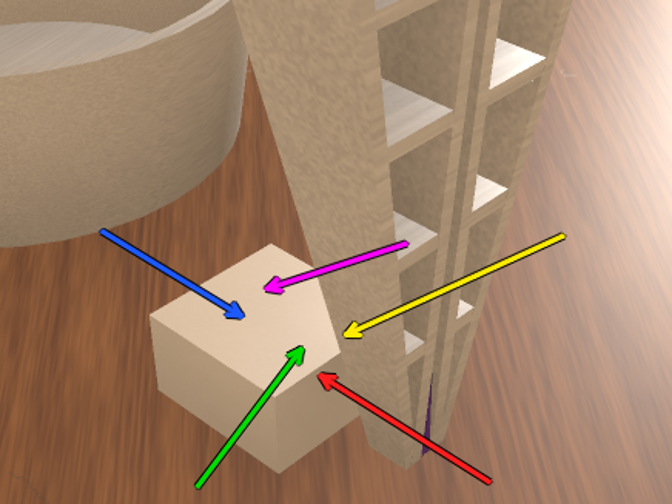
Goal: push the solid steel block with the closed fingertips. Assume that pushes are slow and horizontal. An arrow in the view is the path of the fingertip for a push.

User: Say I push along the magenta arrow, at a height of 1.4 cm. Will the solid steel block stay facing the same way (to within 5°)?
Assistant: No.
